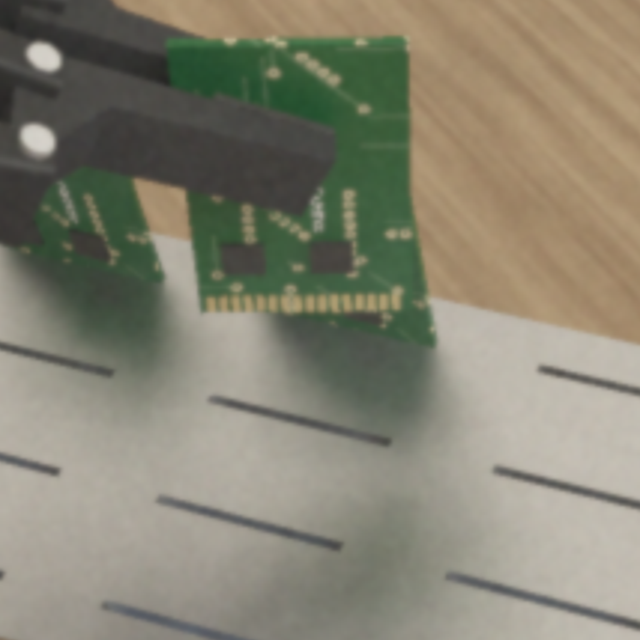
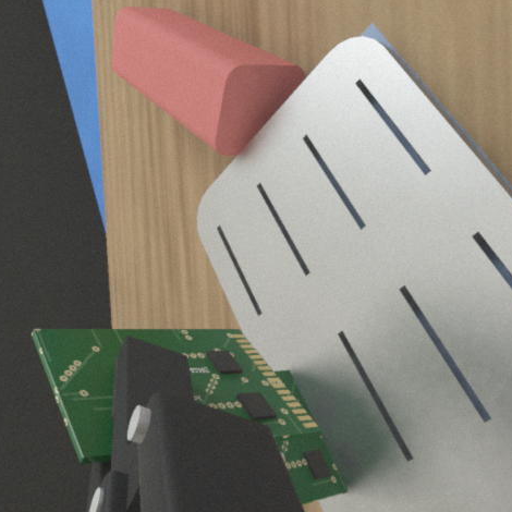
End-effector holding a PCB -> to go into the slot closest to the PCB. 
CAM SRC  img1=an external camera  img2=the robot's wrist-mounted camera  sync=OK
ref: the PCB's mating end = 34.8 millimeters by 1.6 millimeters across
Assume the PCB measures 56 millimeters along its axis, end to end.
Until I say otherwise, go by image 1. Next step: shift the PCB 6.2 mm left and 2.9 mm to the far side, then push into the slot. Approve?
No. Tilt the PCB's rear end 7° left and 2° to the near side, pivoting on its leading end. Twist it 22° clockwise, as seen from its rear end. Then make that move, and guide it straight in.
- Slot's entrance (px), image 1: x=298, y=420
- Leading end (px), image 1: x=307, y=309
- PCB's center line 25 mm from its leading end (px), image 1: x=299, y=197
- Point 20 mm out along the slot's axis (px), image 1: x=279, y=350
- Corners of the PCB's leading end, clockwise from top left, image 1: x=200, y=306, x=413, y=303, x=413, y=311, x=200, y=314
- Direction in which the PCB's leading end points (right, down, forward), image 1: [0.00, 0.55, 0.83]
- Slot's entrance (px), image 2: x=373, y=392
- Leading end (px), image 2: x=276, y=377
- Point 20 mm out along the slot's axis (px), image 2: x=324, y=398
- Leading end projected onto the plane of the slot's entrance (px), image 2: x=356, y=370
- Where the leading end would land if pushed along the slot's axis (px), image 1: x=336, y=424
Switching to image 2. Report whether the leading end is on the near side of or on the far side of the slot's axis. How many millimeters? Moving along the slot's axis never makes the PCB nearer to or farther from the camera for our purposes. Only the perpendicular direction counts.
3.5 mm to the far side
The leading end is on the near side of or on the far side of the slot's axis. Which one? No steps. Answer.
Far side
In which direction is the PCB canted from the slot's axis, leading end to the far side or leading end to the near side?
Near side
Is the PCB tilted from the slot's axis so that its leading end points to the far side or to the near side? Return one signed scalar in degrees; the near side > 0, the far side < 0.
+7
